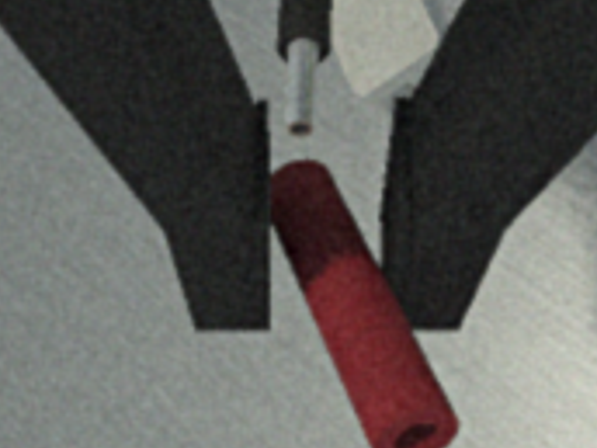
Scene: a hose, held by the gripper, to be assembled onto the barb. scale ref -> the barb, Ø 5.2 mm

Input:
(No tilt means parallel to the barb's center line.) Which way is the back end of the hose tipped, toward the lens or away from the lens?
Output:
Toward the lens
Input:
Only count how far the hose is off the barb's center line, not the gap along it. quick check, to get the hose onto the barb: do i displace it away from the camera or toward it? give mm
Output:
away from the camera, 3 mm
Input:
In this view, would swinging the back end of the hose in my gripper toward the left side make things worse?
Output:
No
